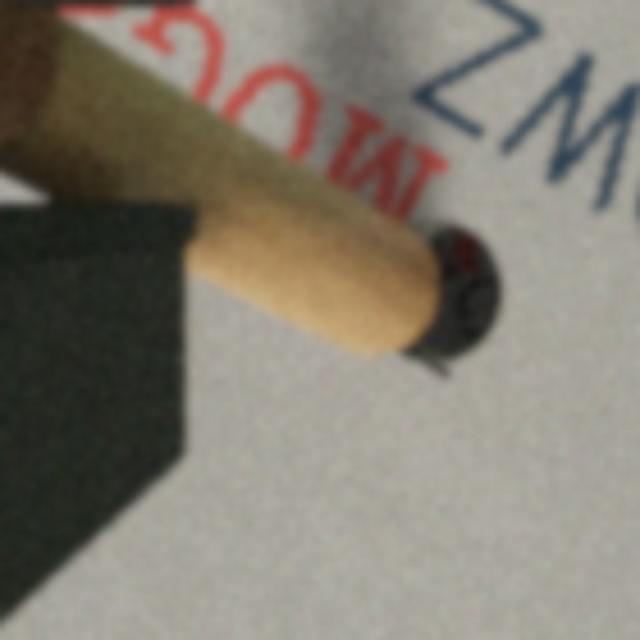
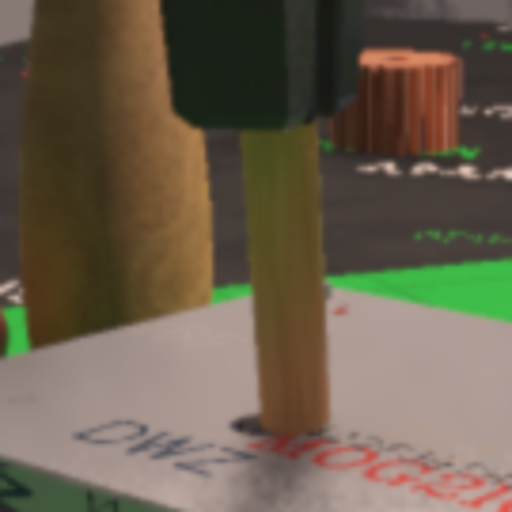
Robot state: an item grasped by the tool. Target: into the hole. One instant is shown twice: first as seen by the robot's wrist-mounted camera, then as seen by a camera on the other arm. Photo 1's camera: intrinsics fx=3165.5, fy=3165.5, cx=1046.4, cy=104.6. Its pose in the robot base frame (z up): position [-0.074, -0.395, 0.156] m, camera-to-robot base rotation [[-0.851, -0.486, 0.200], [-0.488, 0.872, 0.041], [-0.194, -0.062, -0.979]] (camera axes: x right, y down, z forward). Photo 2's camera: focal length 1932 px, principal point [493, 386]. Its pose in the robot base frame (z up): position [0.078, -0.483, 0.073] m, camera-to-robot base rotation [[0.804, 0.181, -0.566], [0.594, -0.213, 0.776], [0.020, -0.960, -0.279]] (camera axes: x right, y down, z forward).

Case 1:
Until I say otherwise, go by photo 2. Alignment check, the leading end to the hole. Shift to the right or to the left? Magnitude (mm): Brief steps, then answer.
Leading end at [295, 417], hole at [267, 424]
Gap along the axis ≈ 0.8 mm
Pushed straight in, it lands at [295, 426]
Its miss has a component of 27.9 px to the right
Scale that way ≈ 12.06 px/mm
Offset = 27.9 / 12.06 = 2.3 mm
=> 2.3 mm left

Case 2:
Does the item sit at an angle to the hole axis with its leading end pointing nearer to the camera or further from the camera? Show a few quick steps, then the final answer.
If it were straight, the item would be seen about 73° from end-on
It's seen about 61° from end-on
Its rear end leans 73 - 61 = 12° nearer to the camera, so its leading end points further from the camera
=> Further

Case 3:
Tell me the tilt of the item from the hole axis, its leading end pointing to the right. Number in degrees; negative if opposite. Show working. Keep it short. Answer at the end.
Leading end at [295, 417]
20 mm back along its center line: [282, 195]
If it were straight, that would be at [293, 179]
The difference has a component of 11.1 px to the left
At about 12.68 px/mm, that's 11.1 / 12.68 = 0.9 mm
Its rear end leans asin(0.9 / 20) = 3° that way, so its leading end points to the right
=> 3
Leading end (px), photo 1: [376, 289]
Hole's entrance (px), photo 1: [434, 291]
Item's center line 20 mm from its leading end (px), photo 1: [168, 172]
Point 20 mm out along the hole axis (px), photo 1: [230, 289]
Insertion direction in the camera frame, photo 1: [0.19, 0.06, 0.98]
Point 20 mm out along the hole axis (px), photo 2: [264, 187]
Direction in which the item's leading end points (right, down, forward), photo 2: [0.00, 0.88, 0.48]
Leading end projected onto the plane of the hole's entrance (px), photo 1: [383, 289]
